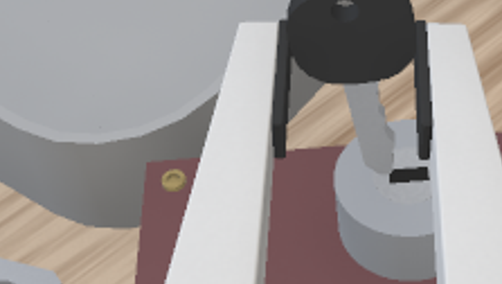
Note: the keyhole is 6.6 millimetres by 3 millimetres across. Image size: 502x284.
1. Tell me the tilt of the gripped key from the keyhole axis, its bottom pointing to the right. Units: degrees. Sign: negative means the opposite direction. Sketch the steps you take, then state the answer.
Bottom at (386, 168)
30 mm back along its center line: (353, 37)
If it were straight, that would be at (379, 34)
The difference has a component of 26.0 px to the left
At about 6.93 px/mm, that's 26.0 / 6.93 = 3.8 mm
Its rear end leans asin(3.8 / 30) = 7° that way, so its bottom points to the right
Answer: 7
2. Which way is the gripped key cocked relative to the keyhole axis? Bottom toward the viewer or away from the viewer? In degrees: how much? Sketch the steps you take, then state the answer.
If it were straight, the gripped key would be seen about 40° from end-on
It's seen about 40° from end-on
Its rear end leans 40 - 40 = 0°
Answer: 0°
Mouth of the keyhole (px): (408, 175)
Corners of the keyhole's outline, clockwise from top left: (388, 169), (427, 166), (429, 180), (389, 183)
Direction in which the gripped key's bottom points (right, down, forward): [0.17, 0.69, 0.71]
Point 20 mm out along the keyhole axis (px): (406, 91)
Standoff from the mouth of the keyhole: 2.2 mm
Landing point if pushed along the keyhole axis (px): (386, 176)
